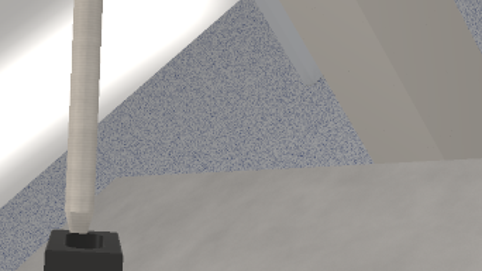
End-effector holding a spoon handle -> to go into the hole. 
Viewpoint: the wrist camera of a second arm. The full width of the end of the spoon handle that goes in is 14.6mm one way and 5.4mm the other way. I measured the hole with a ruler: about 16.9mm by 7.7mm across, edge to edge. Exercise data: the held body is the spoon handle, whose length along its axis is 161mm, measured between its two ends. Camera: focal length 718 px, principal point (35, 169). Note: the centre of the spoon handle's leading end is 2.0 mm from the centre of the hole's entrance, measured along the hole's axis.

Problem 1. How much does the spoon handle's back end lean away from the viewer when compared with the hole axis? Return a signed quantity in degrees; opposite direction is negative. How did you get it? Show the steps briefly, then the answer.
If it were straight, the spoon handle would be seen about 80° from end-on
It's seen about 86° from end-on
Its back end leans 86 - 80 = 6° away from the viewer, so its leading end points toward the viewer
Answer: 6
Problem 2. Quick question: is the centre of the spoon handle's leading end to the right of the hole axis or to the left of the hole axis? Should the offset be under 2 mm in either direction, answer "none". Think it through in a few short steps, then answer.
Leading end at (78, 231), hole at (84, 240)
Gap along the axis ≈ 2.0 mm
Pushed straight in, it lands at (78, 242)
Its miss has a component of 5.8 px to the left
Scale that way ≈ 5.17 px/mm
Offset = 5.8 / 5.17 = 1.1 mm
Answer: none
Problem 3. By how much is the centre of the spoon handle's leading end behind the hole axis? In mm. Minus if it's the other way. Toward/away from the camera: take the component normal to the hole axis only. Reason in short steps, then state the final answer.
Leading end at (78, 231), hole at (84, 240)
Gap along the axis ≈ 2.0 mm
Pushed straight in, it lands at (78, 242)
Its miss has a component of 2.0 px toward the viewer
Scale that way ≈ 0.95 px/mm
Offset = 2.0 / 0.95 = 2.1 mm
Answer: -2.1
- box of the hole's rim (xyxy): [63, 232, 104, 248]
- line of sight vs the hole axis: 80 degrees
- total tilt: 6 degrees
